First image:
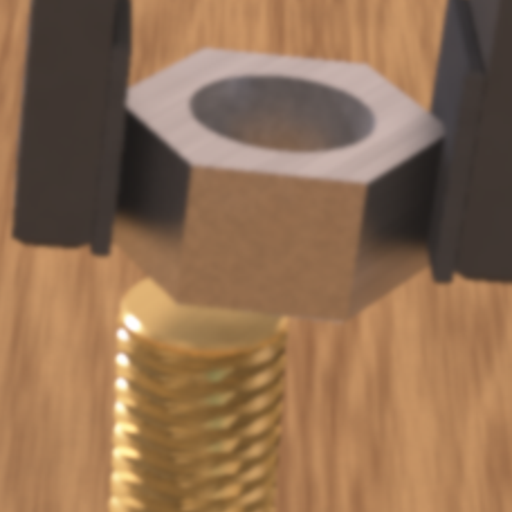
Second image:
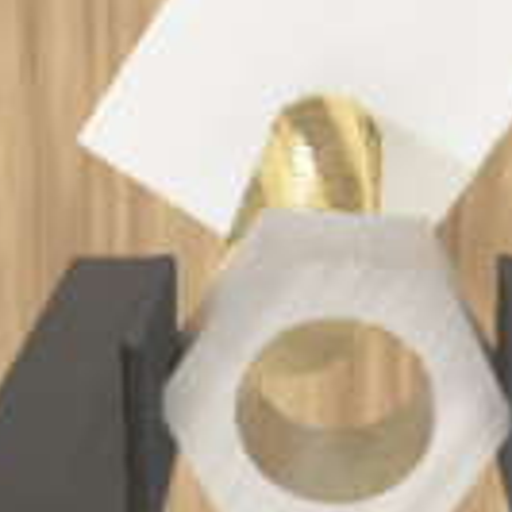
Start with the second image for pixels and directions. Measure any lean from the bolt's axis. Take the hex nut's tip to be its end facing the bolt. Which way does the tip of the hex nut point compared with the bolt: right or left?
Left
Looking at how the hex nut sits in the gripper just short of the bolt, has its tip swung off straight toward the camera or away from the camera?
Its tip has swung 2° away from the camera.
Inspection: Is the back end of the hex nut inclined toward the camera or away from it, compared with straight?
The back end is inclined 2° toward the camera.
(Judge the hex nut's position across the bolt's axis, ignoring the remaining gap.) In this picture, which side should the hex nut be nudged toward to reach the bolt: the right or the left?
It should be nudged toward the left.
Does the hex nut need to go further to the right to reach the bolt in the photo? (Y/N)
N
